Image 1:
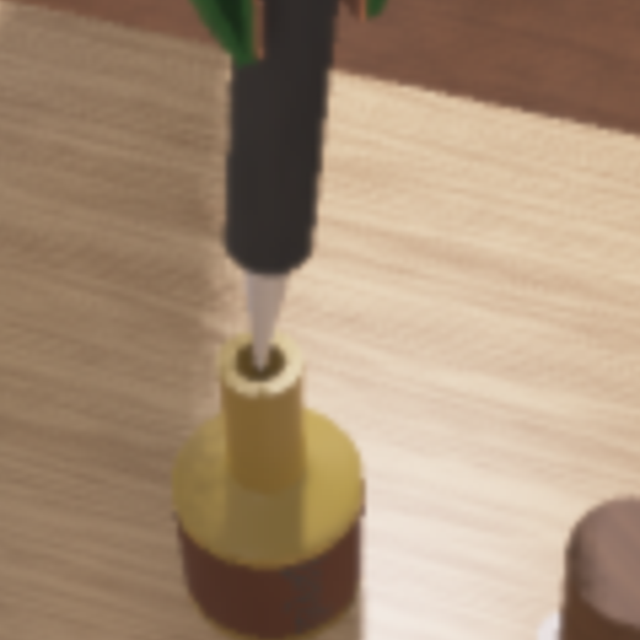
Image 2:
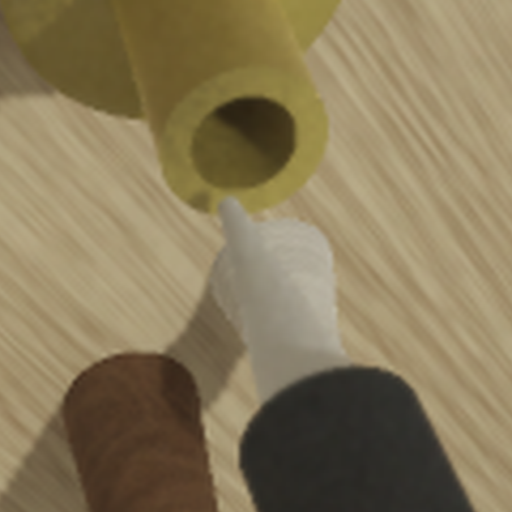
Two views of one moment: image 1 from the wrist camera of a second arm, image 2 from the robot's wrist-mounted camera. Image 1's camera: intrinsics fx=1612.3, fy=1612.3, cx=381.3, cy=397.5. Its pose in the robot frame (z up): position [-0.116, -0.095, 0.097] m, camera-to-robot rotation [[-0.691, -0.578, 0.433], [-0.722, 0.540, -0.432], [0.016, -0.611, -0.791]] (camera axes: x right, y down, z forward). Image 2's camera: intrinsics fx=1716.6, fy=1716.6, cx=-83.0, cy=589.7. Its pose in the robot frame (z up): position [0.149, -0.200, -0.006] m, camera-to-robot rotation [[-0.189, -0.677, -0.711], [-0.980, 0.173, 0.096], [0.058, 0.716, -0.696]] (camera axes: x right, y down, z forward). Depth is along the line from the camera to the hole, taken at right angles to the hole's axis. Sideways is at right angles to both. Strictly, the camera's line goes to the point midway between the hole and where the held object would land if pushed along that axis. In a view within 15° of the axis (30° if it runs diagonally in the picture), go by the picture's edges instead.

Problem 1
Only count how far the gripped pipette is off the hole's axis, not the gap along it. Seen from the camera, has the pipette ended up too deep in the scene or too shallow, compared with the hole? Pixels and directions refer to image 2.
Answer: Too deep

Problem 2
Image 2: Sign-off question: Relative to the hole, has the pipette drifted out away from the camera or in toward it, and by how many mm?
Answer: Out away from the camera, 3.0 mm

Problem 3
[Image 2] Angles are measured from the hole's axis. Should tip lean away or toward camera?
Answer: away

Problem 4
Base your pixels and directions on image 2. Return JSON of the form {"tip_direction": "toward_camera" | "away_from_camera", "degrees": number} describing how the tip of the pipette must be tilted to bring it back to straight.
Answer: {"tip_direction": "away_from_camera", "degrees": 4}

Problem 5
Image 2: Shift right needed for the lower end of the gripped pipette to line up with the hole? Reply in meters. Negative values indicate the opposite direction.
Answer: +0.0034
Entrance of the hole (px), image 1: [259, 361]
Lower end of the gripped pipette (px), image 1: [260, 364]
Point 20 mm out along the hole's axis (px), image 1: [255, 297]
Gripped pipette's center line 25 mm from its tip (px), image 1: [266, 279]
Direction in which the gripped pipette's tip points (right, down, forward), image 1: [-0.10, 0.62, 0.78]
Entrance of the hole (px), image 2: [243, 144]
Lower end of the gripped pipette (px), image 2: [228, 205]
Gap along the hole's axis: 0.0049 m
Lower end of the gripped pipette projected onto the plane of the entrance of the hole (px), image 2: [219, 179]
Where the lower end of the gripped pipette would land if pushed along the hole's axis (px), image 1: [261, 379]

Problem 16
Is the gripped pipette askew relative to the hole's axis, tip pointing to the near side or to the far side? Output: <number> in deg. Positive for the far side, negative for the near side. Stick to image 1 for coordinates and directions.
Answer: 0
